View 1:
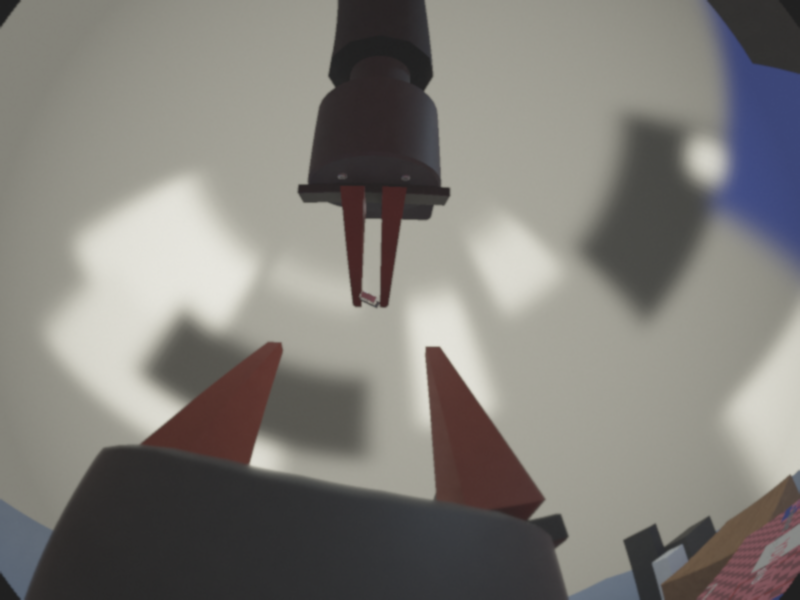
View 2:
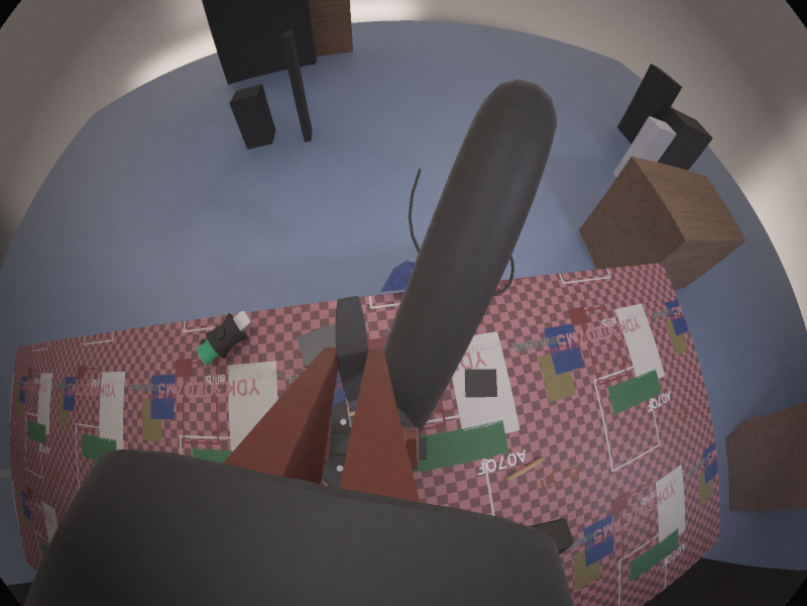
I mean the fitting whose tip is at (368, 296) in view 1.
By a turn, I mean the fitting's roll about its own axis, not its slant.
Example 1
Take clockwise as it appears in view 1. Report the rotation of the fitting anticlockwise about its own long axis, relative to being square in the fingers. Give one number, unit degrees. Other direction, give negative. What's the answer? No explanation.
-24.0

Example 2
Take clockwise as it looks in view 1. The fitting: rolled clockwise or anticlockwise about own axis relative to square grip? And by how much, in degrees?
24.0° clockwise

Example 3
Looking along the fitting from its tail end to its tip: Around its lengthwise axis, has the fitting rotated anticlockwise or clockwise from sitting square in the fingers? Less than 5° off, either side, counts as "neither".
anticlockwise

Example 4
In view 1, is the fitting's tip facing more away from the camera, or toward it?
toward
